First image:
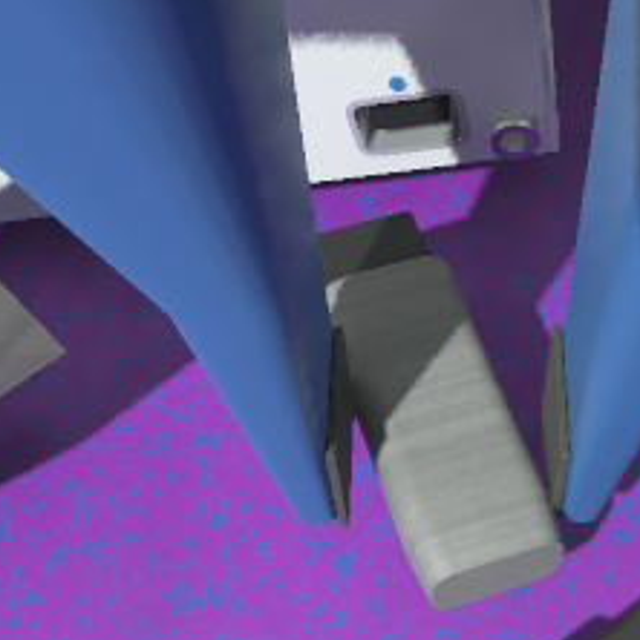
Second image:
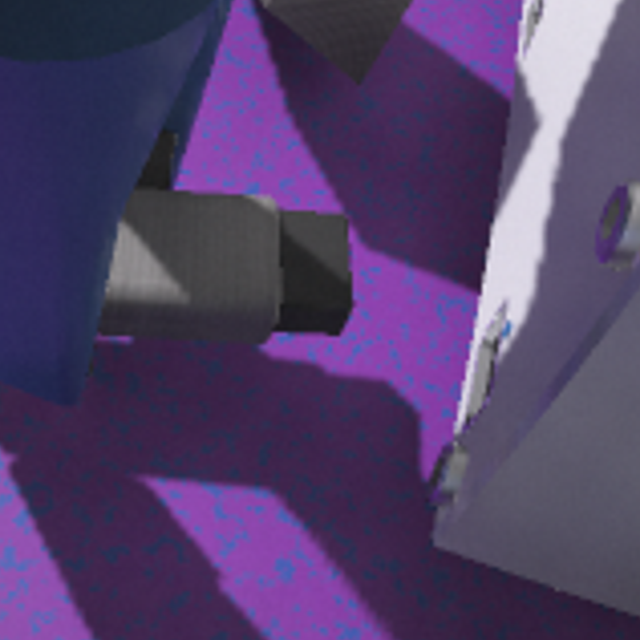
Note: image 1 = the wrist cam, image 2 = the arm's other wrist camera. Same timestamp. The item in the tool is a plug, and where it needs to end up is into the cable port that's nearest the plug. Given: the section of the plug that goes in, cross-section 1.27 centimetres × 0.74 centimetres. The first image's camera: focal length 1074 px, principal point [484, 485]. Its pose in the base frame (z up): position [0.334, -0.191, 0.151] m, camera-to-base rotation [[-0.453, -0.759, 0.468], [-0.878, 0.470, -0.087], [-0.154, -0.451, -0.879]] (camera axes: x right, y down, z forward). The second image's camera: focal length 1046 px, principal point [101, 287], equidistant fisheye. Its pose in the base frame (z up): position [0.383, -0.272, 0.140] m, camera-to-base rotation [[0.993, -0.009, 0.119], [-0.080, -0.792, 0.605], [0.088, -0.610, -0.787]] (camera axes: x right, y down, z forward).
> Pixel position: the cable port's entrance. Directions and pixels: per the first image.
[409, 123]

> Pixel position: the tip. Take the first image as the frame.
[362, 241]

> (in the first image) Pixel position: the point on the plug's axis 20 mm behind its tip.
[415, 371]

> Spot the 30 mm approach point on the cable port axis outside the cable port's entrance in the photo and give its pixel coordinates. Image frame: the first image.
[405, 313]

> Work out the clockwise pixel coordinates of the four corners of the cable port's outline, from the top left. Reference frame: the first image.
[350, 107], [454, 93], [465, 139], [366, 152]

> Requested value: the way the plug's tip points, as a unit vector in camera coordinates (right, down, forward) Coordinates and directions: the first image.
[-0.34, -0.84, 0.42]

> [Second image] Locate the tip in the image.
[343, 274]

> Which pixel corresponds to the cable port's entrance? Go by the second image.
[485, 365]

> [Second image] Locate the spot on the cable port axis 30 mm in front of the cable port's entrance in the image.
[234, 273]

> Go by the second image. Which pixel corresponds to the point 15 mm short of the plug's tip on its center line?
[213, 266]

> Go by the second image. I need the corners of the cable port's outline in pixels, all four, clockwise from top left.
[506, 301], [491, 393], [463, 431], [481, 341]

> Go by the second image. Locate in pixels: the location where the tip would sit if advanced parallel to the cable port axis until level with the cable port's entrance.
[491, 329]

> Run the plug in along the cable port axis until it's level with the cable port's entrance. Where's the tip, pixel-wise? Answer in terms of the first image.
[367, 130]

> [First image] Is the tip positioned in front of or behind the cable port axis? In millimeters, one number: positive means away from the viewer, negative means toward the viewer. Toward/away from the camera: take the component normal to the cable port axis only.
2

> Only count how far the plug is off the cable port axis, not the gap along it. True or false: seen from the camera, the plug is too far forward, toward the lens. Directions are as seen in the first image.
False

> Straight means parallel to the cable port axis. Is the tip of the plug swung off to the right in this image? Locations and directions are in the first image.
No.

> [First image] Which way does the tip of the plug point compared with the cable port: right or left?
Left

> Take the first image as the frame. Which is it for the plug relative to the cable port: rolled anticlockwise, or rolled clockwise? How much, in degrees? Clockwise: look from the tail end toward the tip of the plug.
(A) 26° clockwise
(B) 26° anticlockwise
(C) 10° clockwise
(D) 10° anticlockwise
C

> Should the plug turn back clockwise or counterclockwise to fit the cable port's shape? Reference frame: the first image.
counterclockwise

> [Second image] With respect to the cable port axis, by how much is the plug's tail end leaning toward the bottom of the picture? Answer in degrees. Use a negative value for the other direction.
16

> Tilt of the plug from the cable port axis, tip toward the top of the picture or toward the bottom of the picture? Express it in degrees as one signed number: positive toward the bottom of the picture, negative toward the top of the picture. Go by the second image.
-16

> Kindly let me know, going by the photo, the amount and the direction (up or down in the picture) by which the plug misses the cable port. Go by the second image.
Up, 4 mm

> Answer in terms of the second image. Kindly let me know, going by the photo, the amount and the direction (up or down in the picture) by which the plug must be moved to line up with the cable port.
Down, 4 mm
